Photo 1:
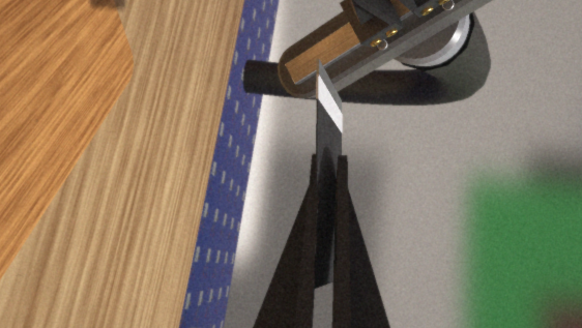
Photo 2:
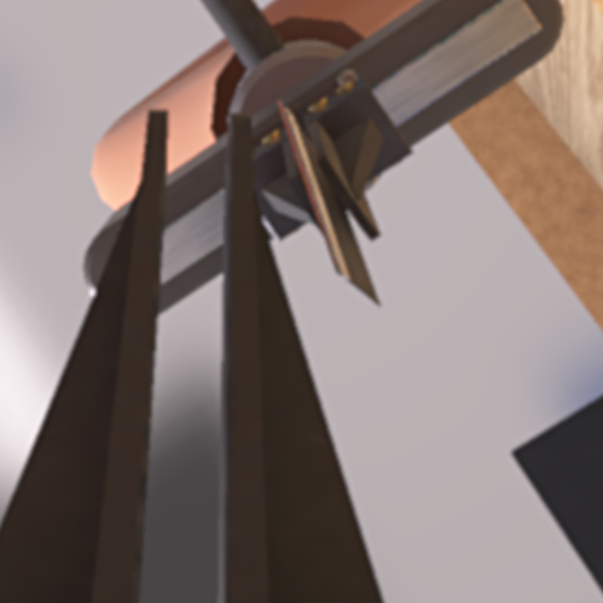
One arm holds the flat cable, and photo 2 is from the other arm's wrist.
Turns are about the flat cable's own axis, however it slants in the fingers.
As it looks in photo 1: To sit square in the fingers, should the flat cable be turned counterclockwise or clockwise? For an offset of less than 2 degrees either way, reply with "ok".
clockwise
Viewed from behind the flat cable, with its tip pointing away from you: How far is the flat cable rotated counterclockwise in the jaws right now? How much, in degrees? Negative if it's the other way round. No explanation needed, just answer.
13
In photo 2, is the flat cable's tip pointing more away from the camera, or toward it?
toward
